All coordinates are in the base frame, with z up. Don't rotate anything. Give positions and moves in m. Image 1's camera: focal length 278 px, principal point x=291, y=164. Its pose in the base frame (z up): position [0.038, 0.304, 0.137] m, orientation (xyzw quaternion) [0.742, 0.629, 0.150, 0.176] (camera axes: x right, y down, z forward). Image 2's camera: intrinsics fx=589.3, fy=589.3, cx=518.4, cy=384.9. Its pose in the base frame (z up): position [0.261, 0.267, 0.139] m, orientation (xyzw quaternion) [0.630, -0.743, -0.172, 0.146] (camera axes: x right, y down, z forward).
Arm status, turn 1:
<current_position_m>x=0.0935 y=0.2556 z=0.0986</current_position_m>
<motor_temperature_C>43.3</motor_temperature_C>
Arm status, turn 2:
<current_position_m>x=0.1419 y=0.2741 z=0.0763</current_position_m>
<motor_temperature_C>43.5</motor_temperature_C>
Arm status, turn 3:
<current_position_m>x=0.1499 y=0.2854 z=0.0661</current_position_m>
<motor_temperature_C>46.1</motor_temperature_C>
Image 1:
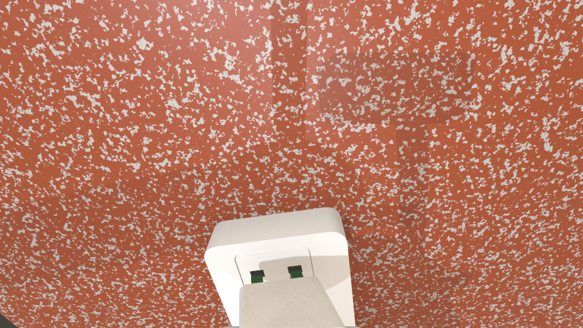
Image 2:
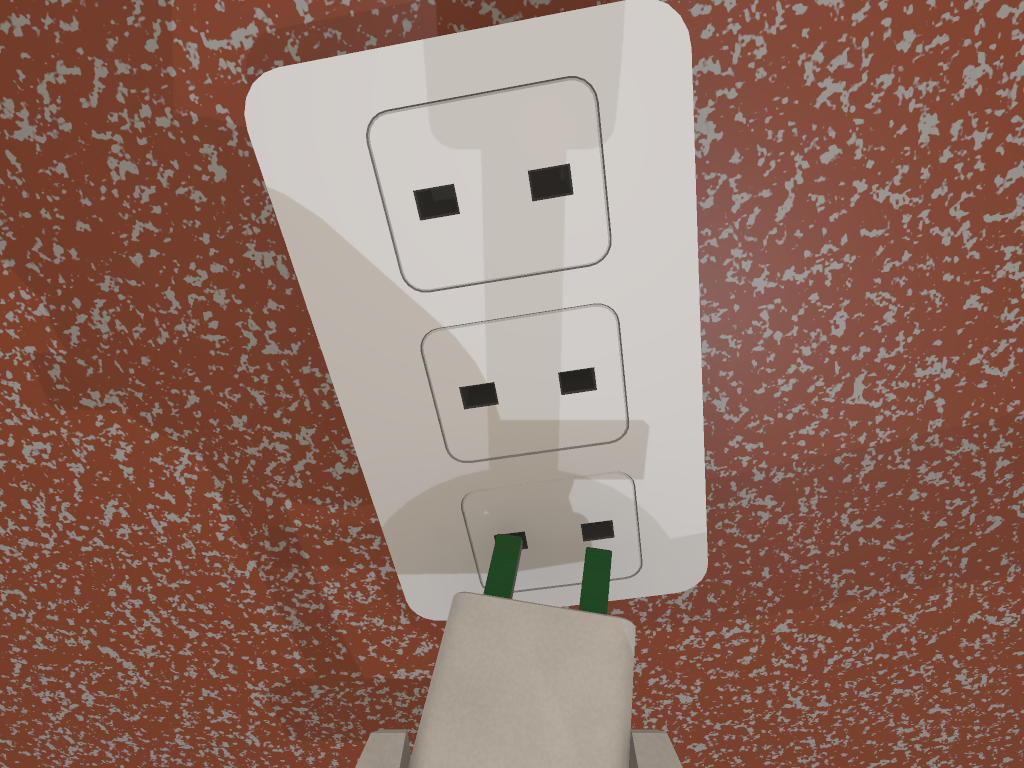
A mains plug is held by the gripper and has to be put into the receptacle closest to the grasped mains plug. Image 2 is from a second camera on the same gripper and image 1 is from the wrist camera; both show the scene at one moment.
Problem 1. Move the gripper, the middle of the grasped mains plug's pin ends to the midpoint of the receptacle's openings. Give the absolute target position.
x=0.1498 y=0.2852 z=0.0630

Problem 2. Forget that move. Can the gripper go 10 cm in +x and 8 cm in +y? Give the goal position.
x=0.2499 y=0.3654 z=0.0661
